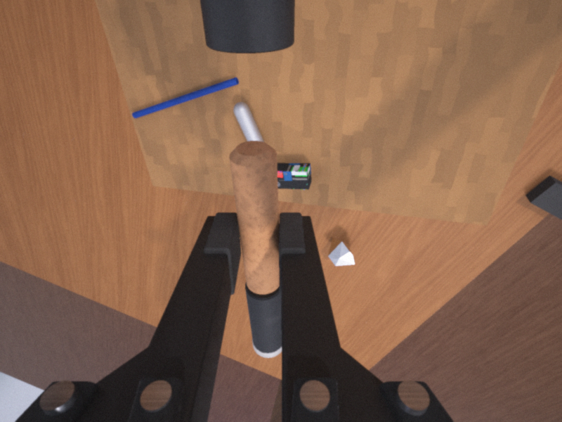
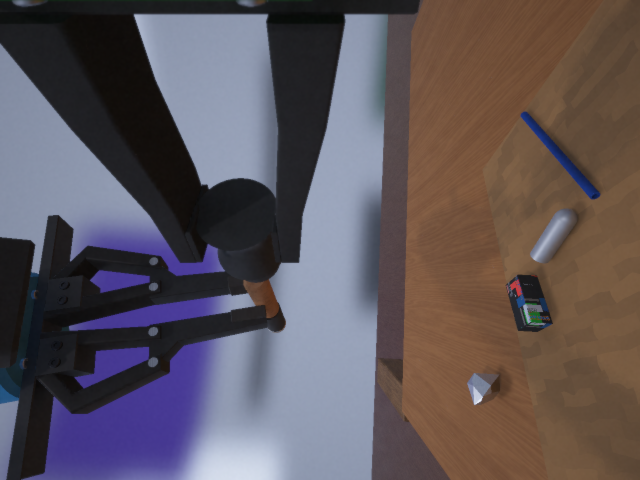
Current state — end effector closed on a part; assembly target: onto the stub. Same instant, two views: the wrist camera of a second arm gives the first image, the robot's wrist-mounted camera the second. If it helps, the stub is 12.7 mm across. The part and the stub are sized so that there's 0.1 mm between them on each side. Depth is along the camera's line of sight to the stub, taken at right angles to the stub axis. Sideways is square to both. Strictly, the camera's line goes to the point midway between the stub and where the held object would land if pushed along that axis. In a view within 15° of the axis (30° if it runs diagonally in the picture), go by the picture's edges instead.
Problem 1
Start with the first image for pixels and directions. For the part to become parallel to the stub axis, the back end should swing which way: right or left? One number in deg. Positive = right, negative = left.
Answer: -1
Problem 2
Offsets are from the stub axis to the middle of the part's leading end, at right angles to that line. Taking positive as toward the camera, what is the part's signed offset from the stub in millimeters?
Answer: -4.8 mm
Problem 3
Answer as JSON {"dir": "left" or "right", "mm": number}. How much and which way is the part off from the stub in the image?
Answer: {"dir": "right", "mm": 1.5}
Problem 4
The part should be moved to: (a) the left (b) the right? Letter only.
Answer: a
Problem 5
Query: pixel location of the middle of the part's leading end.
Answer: x=250, y=43
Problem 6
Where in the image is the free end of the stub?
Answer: x=252, y=147
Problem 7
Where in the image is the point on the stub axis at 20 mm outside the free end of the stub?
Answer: x=245, y=67
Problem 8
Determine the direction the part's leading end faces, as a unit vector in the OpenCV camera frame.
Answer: [0.01, 0.78, 0.62]
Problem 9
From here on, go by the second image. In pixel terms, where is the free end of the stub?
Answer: x=255, y=279
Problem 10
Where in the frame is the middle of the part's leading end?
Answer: x=257, y=261
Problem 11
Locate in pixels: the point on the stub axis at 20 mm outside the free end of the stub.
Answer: x=247, y=264
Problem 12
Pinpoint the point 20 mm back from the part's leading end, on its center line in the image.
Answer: x=249, y=241
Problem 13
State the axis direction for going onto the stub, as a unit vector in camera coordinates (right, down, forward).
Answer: [0.00, 0.45, 0.90]
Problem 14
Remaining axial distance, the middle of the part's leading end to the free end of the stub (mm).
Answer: 23.8 mm
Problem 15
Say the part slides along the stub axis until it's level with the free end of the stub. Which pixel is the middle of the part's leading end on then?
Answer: x=265, y=279
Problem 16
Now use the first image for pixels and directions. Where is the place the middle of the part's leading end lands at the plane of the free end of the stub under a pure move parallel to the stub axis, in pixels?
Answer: x=257, y=139
